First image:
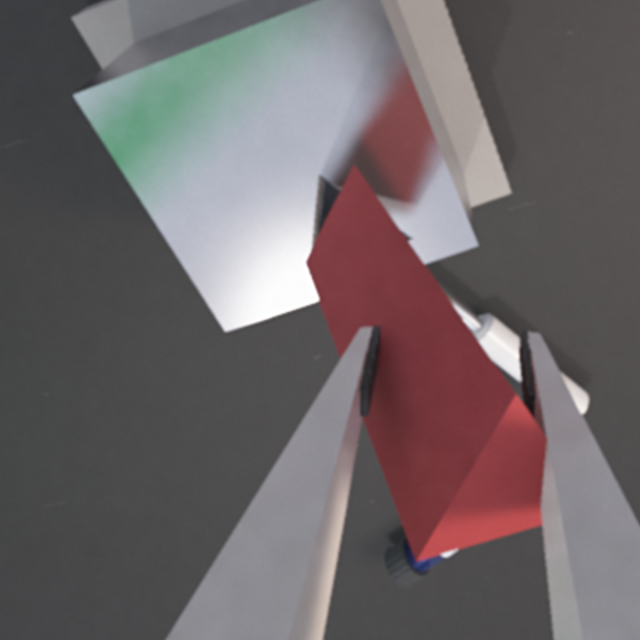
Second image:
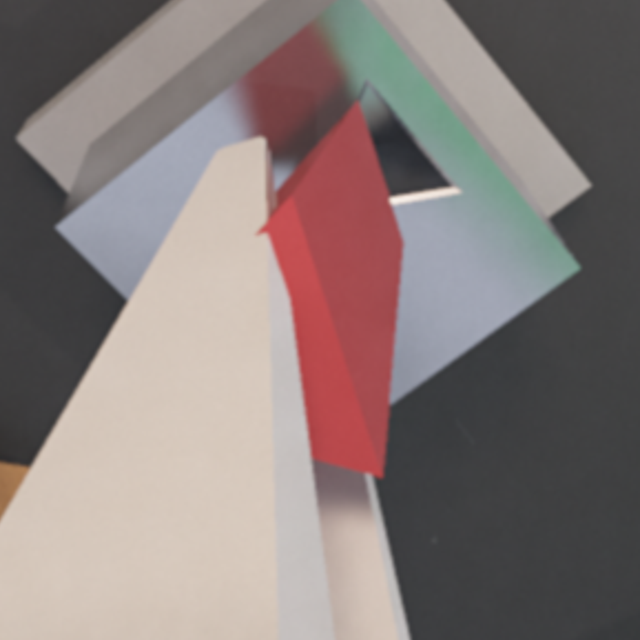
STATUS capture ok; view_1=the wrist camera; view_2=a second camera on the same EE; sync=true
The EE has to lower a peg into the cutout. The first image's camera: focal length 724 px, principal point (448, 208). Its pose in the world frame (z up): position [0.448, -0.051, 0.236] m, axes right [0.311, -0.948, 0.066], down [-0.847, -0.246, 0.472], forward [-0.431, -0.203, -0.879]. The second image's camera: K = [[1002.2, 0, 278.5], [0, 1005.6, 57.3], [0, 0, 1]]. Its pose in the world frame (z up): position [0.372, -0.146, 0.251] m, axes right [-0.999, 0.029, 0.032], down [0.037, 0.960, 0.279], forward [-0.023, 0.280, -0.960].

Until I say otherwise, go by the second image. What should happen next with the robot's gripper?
Tilt the peg's back end 6° right and 15° away from the camera, pivoting on its tip. Twist it 21° counterclockwise, as seen from its back end. Move the peg 8.5 mm right and 3.3 mm away from the camera. Then push it straight in.
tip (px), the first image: (357, 225)
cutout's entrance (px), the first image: (347, 230)
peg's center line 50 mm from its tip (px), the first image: (414, 323)
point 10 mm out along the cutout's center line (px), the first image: (345, 249)
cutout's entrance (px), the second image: (379, 163)
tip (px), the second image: (340, 183)
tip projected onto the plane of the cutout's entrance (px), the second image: (335, 160)
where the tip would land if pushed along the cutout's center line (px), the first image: (359, 203)
